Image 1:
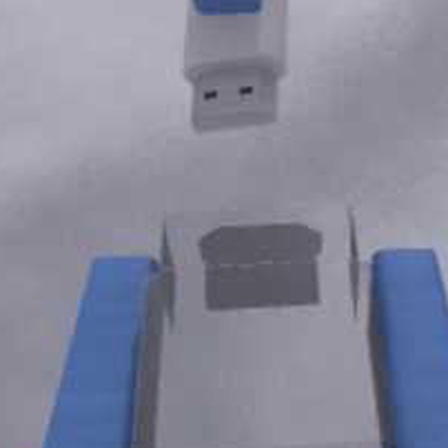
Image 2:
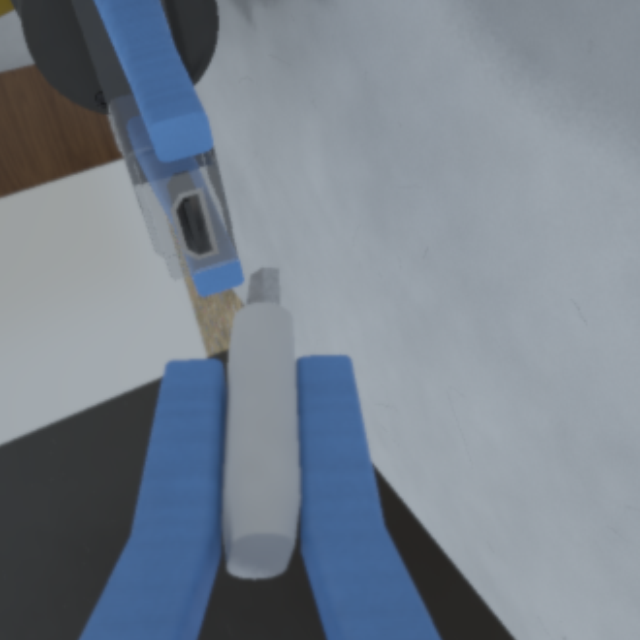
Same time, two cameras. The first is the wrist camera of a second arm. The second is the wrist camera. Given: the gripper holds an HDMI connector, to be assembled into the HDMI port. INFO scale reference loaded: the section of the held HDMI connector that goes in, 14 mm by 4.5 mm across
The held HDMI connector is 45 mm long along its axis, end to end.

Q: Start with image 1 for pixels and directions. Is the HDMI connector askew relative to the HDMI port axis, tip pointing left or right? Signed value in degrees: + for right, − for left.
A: -3
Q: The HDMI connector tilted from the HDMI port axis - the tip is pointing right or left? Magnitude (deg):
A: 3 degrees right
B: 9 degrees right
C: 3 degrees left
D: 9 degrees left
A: C
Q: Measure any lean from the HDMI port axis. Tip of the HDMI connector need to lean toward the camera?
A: Yes
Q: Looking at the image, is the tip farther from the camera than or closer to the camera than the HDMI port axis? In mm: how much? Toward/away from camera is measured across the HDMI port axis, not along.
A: Farther, 6.0 mm
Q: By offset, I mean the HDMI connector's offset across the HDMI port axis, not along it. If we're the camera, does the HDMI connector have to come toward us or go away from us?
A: toward us
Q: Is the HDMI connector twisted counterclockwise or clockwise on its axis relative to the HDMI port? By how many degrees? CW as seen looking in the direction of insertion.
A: Clockwise, 15 degrees
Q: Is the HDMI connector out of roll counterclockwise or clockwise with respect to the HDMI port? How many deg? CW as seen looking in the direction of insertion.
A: Clockwise, 15 degrees
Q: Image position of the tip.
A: (231,122)
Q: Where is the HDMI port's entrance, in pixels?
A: (260,241)
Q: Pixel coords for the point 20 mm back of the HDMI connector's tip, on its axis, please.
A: (236,20)
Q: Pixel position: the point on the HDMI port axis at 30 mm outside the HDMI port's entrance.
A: (256,92)
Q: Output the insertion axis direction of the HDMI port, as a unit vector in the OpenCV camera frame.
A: [0.08, 0.77, -0.63]
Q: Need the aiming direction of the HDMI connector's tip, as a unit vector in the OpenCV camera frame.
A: [0.00, 0.93, -0.37]
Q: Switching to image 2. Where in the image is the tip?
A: (260,295)
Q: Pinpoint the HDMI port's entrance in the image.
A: (193,226)
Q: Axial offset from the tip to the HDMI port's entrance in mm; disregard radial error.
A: 29.5 mm
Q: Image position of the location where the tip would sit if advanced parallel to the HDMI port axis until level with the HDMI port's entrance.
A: (217,201)
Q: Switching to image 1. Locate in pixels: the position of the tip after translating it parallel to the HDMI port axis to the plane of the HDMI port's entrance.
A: (232,268)
